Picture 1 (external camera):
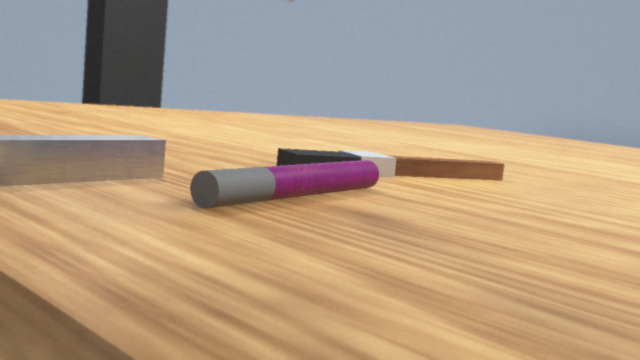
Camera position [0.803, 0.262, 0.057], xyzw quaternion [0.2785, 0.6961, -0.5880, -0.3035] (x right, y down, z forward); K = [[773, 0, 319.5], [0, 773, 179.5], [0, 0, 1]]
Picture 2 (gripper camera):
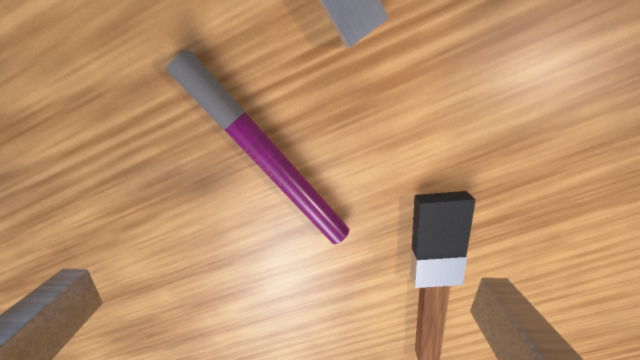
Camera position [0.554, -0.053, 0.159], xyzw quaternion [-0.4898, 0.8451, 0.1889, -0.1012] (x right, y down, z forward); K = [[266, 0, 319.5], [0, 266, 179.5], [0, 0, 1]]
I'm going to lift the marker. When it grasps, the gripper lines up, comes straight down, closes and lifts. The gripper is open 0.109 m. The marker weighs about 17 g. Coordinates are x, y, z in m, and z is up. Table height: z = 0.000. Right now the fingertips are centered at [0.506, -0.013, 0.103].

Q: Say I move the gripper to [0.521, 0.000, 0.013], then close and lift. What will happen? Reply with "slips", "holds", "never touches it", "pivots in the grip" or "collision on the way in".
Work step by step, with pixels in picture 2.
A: Open fingertips: [179, 158] and [365, 162]
Their height above the table: 0.013 m
Way in: clear.
The fingers overlap it by 0.003 m from their tips.
They meet a corner or a slope.
That's too steep for friction to hold.
Answer: slips

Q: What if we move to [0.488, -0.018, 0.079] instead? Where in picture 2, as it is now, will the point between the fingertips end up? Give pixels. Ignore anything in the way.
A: [329, 268]

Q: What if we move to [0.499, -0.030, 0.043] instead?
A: [337, 190]

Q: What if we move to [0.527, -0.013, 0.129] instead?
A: [199, 333]

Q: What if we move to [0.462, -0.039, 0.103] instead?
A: [423, 350]
